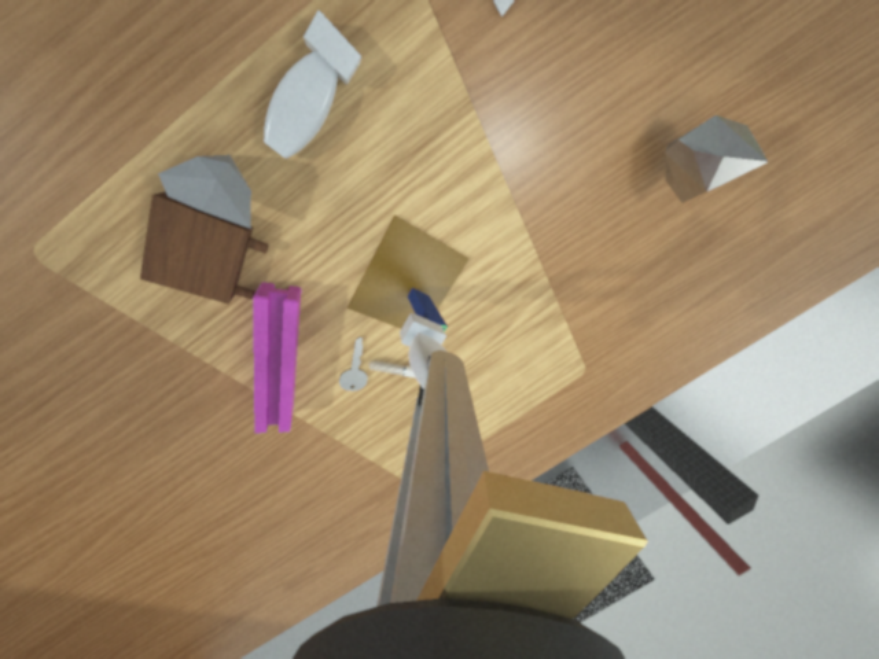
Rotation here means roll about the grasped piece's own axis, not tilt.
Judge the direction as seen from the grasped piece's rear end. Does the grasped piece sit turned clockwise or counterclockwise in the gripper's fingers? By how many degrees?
clockwise, 13.7°
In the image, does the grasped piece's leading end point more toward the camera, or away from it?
away
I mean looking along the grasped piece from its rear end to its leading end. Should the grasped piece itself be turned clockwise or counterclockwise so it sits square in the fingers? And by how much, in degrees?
counterclockwise, 13.7°
